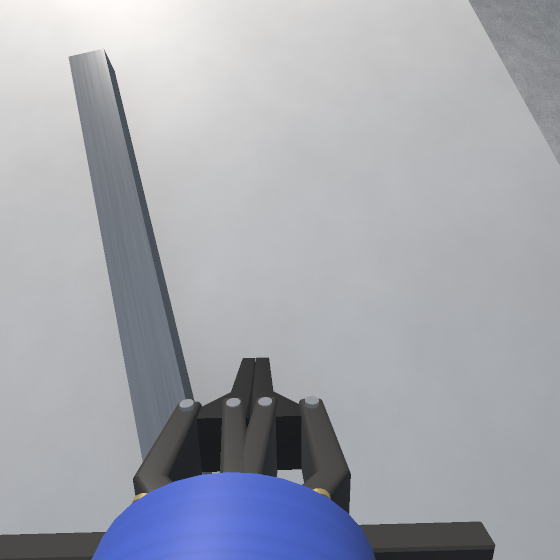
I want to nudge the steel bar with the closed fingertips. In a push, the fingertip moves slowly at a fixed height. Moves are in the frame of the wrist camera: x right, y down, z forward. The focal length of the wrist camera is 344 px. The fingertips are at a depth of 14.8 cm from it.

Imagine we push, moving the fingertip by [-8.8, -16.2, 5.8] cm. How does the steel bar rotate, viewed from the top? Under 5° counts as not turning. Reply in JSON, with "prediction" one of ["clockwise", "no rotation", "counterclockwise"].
{"prediction": "no rotation"}
